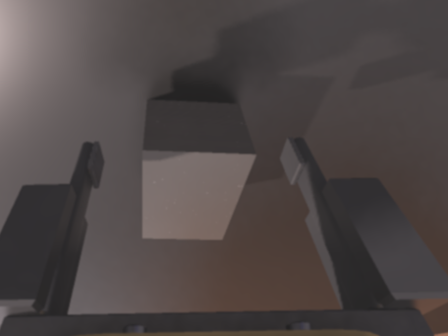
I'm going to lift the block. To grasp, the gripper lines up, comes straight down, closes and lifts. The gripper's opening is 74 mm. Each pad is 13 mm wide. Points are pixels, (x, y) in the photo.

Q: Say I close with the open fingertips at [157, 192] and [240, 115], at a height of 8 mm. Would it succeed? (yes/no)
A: no
